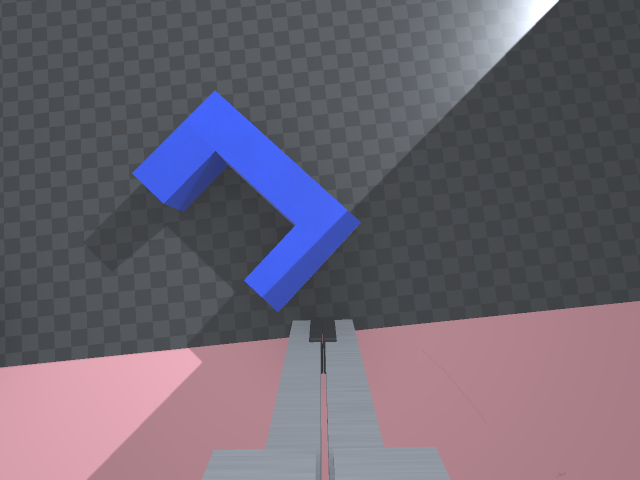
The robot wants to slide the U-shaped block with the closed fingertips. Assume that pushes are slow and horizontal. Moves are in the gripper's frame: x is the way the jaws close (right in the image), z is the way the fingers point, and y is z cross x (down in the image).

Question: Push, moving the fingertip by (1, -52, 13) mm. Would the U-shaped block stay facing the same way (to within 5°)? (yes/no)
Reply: no
